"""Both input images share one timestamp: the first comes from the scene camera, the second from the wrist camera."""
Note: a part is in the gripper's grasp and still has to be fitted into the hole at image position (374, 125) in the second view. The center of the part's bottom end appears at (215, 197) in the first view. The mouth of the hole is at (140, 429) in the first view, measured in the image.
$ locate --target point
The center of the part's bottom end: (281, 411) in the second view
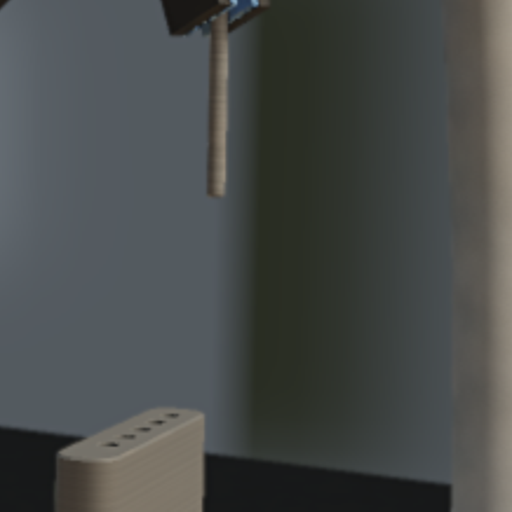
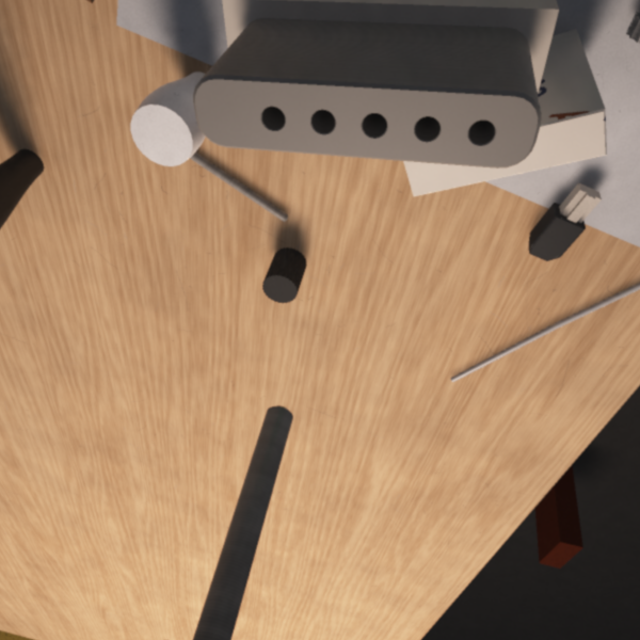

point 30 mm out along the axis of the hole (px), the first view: (142, 318)
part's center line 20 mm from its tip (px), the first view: (217, 119)
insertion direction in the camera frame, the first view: [-0.02, 1.00, 0.10]
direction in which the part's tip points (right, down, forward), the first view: [-0.02, 1.00, 0.10]
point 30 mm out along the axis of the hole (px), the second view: (354, 198)
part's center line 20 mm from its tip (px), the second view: (248, 517)
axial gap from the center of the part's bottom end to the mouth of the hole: 0.0638 m
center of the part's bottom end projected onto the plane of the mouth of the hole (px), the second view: (342, 209)
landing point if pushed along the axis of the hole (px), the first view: (209, 440)

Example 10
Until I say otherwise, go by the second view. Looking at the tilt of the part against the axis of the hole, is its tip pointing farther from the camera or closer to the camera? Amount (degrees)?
0°

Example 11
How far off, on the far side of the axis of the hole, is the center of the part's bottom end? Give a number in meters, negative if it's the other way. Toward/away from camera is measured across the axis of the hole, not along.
+0.0230

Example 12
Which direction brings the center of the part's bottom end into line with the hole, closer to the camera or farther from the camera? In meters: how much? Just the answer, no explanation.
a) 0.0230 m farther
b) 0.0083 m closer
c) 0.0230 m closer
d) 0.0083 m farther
c
